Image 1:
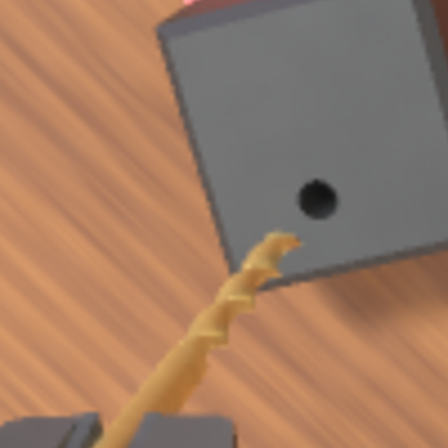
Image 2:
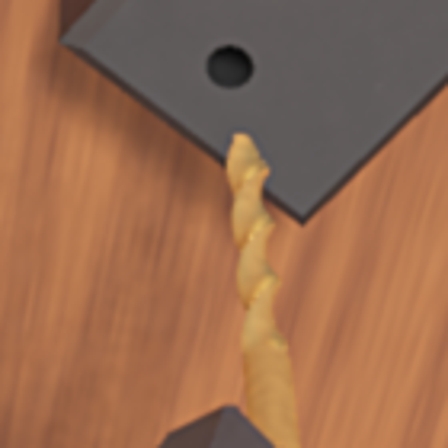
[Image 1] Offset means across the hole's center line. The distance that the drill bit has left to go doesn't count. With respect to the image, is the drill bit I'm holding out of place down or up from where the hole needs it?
up
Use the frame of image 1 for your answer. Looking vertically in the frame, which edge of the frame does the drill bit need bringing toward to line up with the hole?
The bottom edge
